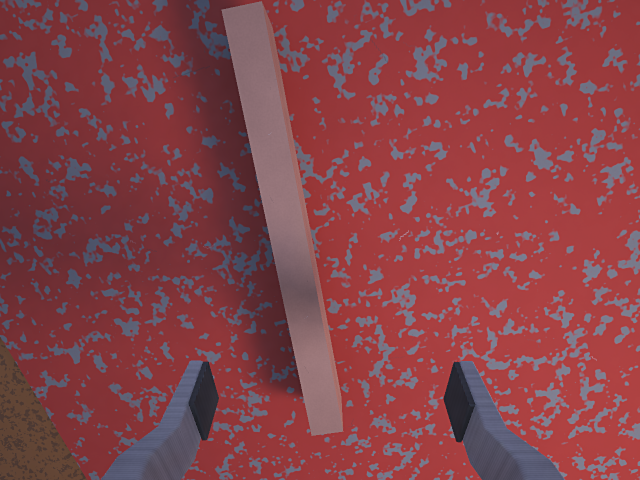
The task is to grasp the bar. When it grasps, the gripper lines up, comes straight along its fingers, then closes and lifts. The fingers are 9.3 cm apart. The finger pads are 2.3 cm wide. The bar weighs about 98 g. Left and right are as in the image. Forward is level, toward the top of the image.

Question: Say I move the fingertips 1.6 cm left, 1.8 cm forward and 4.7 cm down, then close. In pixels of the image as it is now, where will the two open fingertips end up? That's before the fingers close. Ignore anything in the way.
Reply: [210, 295] and [389, 294]

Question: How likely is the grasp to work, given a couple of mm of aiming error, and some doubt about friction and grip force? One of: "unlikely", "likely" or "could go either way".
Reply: likely

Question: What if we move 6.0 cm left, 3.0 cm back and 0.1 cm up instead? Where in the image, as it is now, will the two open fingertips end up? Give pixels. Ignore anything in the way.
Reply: [76, 442] and [296, 444]
